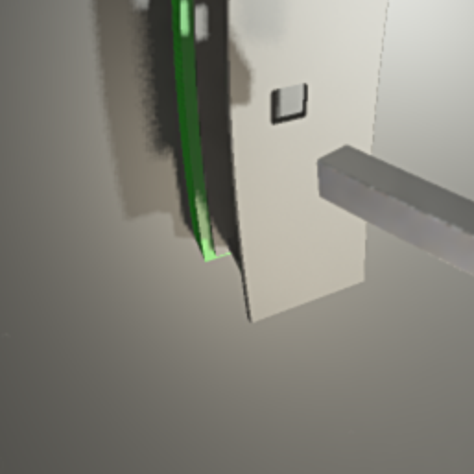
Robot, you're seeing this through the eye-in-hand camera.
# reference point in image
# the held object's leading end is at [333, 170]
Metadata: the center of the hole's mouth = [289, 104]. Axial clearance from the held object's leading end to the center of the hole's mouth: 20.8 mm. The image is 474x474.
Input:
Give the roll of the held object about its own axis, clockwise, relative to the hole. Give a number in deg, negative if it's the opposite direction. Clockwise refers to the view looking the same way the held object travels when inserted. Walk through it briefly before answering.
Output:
Across its tip, its midline runs from [332, 151] to [334, 189]
Matched to the hole, that would run from [332, 151] to [334, 189]
So it's rolled about 0°
Answer: 0

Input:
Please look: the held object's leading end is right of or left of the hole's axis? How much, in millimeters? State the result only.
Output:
left, 0.7 mm

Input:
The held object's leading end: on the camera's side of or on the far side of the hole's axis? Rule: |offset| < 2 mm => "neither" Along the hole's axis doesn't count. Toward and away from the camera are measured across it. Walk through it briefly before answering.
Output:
Tip at [333, 170], hole at [289, 104]
Gap along the axis ≈ 20.8 mm
Pushed straight in, it lands at [288, 109]
Its miss has a component of 4.0 px away from the camera
Scale that way ≈ 4.12 px/mm
Offset = 4.0 / 4.12 = 1.0 mm
Answer: neither

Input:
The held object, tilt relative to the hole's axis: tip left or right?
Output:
left

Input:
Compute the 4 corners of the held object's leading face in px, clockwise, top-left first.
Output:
[316, 159], [348, 143], [349, 181], [319, 198]

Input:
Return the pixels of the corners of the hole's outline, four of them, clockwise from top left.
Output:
[270, 90], [308, 82], [307, 117], [270, 125]

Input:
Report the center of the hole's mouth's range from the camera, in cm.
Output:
12.9 cm

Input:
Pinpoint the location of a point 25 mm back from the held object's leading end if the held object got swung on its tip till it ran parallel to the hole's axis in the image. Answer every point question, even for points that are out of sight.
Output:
[409, 266]

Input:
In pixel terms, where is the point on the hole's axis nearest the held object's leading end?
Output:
[334, 164]

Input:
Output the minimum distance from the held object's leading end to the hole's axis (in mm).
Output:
1.2 mm
